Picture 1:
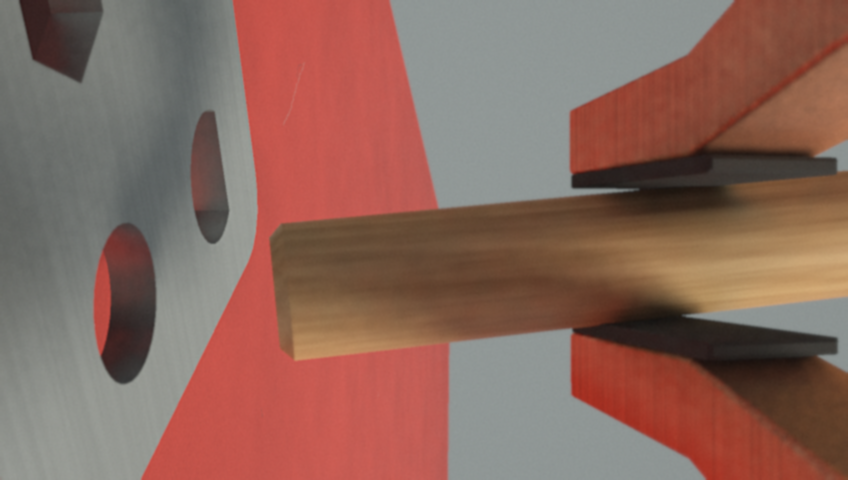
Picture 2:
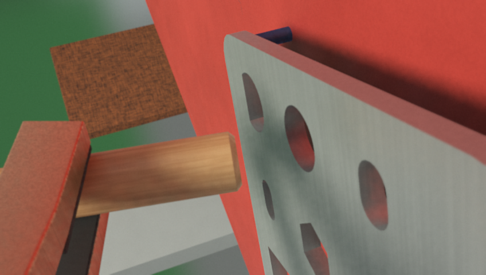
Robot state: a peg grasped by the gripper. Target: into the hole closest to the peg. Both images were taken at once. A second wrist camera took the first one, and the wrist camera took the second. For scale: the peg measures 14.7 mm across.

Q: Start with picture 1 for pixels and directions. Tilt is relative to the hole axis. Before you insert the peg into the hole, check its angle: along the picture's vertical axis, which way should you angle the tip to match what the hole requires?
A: Up
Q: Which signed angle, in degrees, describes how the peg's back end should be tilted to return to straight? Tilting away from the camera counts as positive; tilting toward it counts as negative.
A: -14°
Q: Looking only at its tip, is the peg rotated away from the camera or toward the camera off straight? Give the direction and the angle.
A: Toward the camera, 14°
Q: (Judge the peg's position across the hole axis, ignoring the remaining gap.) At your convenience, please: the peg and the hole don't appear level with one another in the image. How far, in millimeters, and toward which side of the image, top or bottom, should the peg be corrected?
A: Toward the bottom, 1 mm
